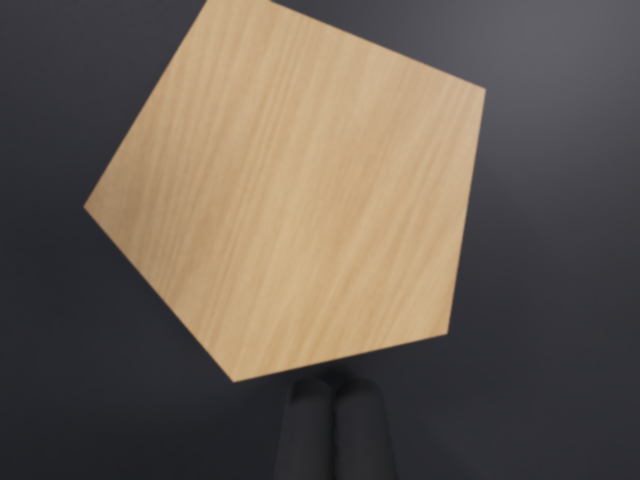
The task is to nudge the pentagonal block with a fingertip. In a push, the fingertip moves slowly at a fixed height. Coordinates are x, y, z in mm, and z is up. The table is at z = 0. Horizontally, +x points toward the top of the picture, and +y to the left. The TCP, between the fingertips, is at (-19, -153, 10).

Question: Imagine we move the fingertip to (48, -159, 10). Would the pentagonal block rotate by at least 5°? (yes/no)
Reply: yes

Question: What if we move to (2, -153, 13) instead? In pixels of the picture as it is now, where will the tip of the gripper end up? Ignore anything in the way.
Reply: (336, 349)

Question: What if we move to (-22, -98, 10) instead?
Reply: (148, 411)
